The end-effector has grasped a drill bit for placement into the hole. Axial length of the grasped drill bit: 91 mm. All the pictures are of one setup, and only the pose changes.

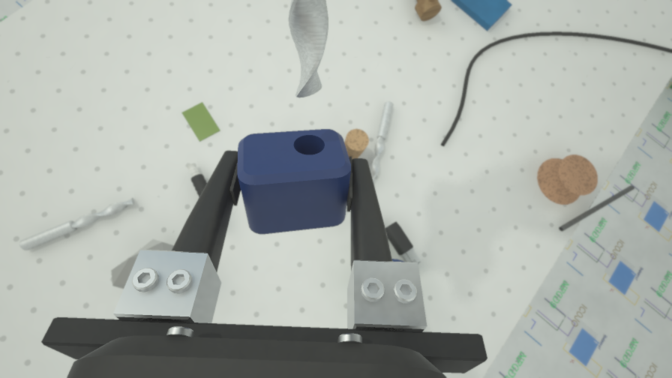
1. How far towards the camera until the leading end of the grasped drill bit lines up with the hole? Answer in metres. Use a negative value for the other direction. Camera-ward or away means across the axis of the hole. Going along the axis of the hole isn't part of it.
0.0000
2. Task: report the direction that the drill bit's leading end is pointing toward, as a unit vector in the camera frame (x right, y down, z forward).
[-0.05, 0.68, 0.73]

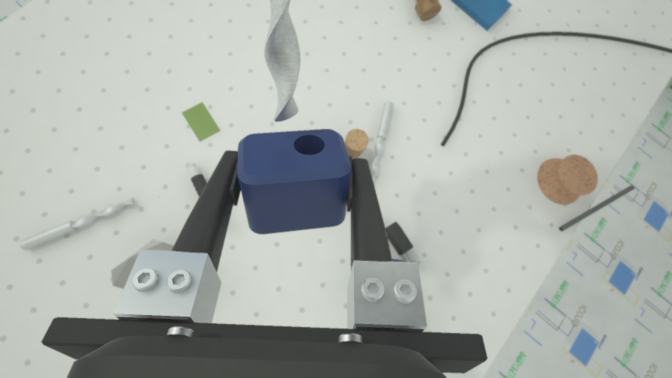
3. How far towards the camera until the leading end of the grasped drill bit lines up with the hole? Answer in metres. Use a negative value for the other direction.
0.0045
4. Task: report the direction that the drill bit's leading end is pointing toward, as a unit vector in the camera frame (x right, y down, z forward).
[-0.05, 0.68, 0.73]

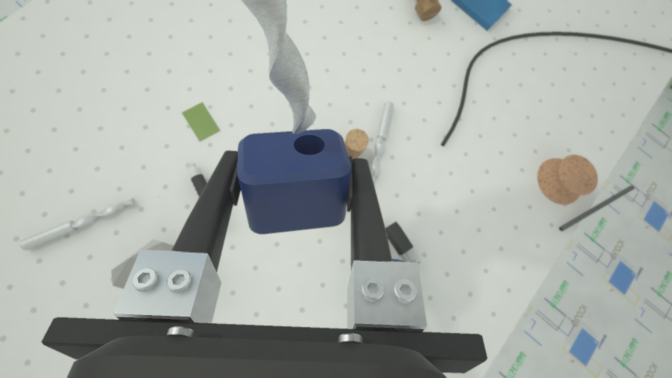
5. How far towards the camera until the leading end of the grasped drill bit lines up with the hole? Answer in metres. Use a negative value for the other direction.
-0.0005
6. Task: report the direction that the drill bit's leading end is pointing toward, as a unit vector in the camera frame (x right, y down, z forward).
[0.12, 0.44, 0.89]
